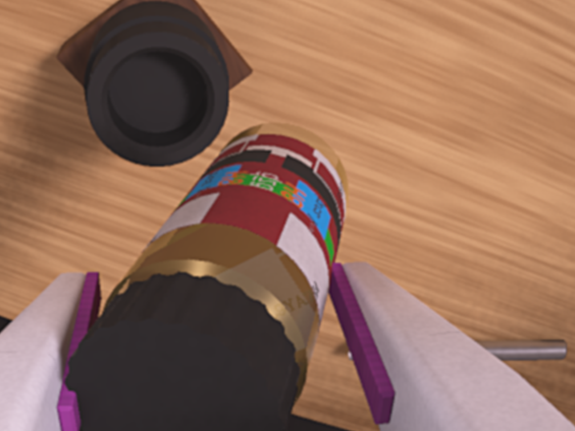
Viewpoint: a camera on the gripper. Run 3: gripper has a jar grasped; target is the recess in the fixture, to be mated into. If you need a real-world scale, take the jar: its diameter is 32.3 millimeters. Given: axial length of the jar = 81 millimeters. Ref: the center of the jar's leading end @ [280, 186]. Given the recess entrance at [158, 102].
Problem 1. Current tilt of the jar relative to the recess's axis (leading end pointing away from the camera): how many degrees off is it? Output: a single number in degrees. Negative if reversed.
9
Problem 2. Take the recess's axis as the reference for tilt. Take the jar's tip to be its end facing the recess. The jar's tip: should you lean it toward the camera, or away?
toward
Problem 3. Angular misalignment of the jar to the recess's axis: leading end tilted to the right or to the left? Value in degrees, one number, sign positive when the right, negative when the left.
20
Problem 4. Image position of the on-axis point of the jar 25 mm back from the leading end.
[259, 232]
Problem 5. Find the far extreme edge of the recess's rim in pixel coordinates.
[171, 147]
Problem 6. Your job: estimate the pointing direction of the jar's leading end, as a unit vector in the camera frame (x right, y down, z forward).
[0.31, -0.38, 0.87]
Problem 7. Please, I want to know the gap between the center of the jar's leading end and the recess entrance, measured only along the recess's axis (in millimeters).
75 mm
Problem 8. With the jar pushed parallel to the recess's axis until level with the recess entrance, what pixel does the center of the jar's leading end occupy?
[237, 88]
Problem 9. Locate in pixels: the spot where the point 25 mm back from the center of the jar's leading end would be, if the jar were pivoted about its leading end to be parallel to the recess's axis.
[304, 240]
